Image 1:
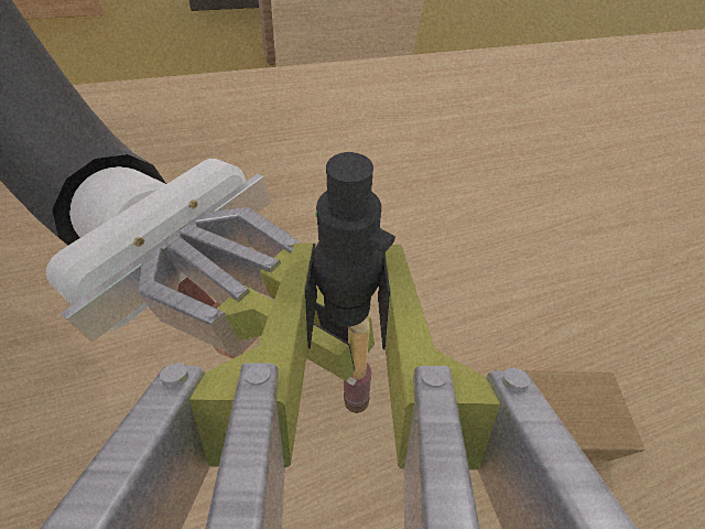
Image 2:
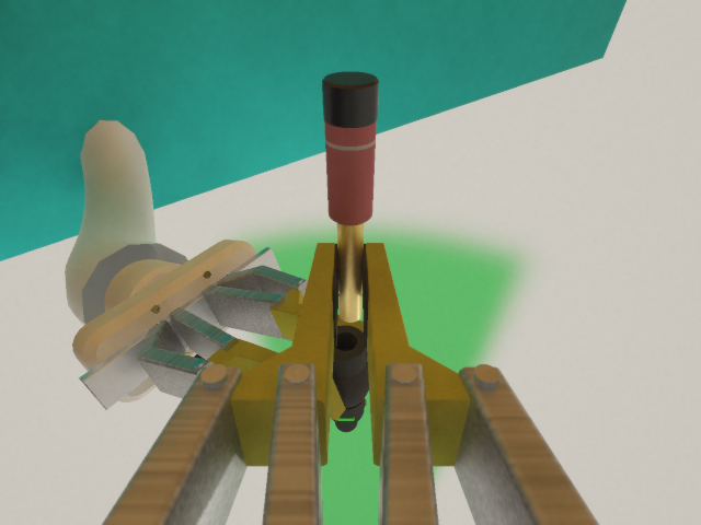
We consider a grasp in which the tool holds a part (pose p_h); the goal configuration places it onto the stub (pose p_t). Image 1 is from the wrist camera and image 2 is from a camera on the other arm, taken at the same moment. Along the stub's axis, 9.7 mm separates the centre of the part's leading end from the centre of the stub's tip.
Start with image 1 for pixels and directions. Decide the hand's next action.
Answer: Shift the part 4.2 mm right and 0.7 mm closer to the camera. Then guide it straight on.

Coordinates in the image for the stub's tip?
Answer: (358, 323)

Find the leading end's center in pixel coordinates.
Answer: (347, 307)

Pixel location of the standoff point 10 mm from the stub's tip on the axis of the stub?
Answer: (359, 308)

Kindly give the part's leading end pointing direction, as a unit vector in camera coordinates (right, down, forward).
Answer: [-0.02, 0.62, 0.79]

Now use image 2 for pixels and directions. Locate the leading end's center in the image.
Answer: (345, 341)

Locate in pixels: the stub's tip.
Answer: (350, 315)

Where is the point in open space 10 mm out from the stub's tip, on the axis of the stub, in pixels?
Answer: (350, 333)

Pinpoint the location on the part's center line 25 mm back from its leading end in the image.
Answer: (345, 379)

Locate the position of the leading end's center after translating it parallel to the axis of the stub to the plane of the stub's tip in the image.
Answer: (345, 323)

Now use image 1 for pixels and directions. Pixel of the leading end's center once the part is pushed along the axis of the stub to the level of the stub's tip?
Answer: (347, 321)

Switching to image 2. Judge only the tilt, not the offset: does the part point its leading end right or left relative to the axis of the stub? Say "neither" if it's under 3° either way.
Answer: neither

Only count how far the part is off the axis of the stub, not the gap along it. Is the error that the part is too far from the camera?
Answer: No
